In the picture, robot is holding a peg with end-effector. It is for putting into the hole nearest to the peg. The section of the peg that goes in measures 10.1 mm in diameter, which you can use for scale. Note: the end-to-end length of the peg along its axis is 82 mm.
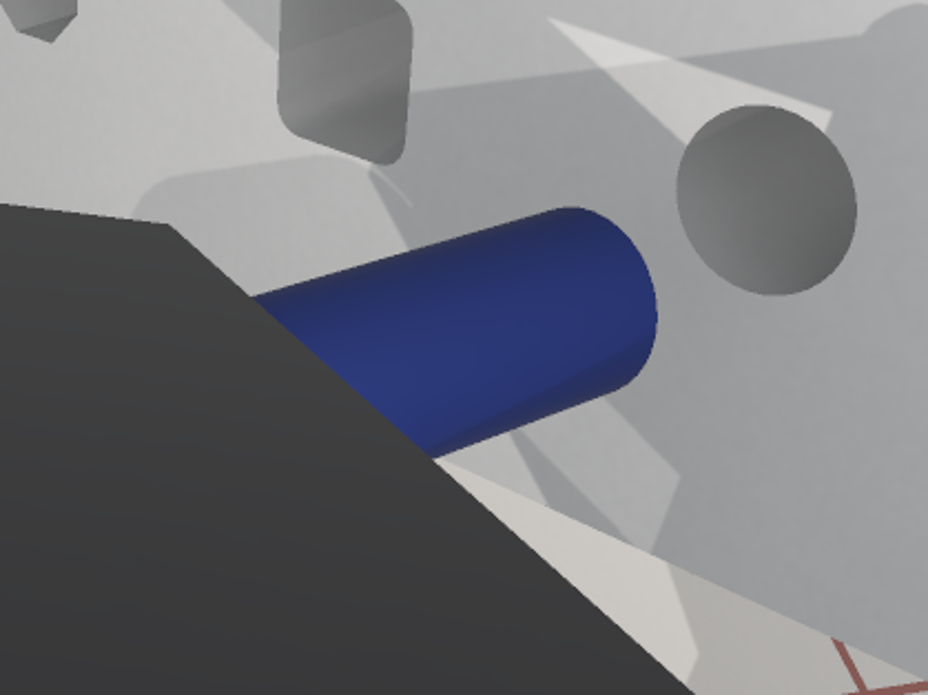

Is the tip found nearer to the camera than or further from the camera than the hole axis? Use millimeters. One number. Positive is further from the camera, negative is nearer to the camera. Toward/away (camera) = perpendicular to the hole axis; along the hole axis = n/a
+6

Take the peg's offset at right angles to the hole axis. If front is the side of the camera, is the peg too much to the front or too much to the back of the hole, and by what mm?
Too much to the back, 6 mm.

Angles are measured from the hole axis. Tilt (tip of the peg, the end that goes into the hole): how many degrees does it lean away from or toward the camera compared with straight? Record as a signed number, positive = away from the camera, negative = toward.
-3°

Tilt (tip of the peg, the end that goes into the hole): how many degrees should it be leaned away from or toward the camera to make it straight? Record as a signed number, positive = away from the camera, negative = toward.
3°

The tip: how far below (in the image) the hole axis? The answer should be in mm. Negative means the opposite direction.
0

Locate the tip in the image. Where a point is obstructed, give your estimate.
x=597, y=295

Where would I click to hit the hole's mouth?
x=763, y=201

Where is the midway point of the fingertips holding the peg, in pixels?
x=54, y=397

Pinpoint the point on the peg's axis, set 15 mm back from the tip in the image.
x=392, y=363

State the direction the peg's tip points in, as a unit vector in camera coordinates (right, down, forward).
[0.80, -0.28, 0.54]

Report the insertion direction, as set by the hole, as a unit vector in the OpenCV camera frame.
[0.72, -0.37, 0.59]

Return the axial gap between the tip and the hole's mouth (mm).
8 mm

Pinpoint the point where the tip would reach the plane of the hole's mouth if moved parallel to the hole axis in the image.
x=680, y=251

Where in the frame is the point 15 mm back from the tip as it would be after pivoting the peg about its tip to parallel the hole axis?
x=419, y=392
